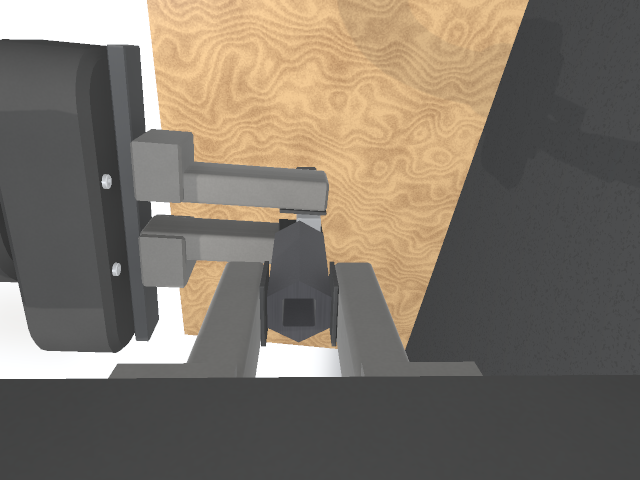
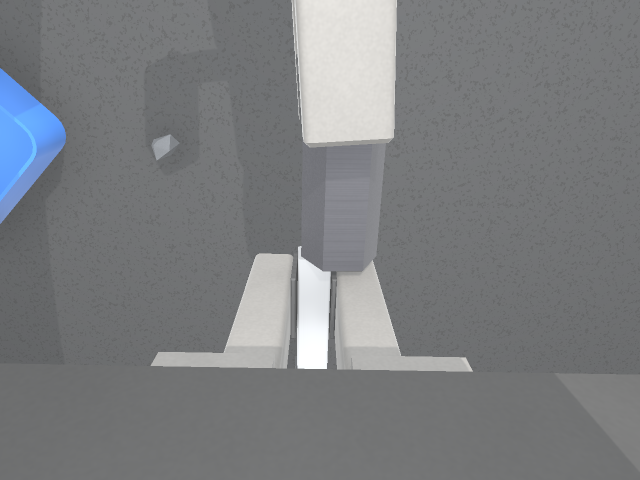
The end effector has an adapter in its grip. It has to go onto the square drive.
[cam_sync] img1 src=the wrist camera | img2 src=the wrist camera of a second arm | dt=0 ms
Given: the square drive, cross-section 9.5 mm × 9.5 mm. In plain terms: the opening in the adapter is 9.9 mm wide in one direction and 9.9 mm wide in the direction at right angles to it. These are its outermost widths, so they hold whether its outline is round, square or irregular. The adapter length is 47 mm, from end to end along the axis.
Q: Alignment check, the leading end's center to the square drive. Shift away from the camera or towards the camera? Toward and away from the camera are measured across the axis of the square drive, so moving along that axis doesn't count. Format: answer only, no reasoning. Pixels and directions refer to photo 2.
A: away

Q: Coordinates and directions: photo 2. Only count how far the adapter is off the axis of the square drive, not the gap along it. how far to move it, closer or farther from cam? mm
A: farther, 2.9 mm

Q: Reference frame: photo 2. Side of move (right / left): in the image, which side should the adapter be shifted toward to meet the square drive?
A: Left

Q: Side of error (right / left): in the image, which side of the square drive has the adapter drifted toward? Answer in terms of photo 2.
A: Right
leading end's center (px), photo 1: (299, 245)
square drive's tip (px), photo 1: (308, 229)
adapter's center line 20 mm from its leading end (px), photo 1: (299, 269)
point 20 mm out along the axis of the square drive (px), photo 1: (309, 251)
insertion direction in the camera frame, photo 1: [-0.04, -0.41, 0.91]
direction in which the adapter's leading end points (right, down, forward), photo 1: [-0.04, -0.41, 0.91]
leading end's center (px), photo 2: (338, 257)
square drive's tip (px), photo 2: (314, 252)
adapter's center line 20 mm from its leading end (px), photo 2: (342, 190)
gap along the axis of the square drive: 0.2 mm
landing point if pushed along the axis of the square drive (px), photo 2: (338, 257)
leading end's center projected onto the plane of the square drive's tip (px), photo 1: (299, 245)

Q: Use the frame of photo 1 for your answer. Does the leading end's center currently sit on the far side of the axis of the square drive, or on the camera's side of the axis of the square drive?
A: far side
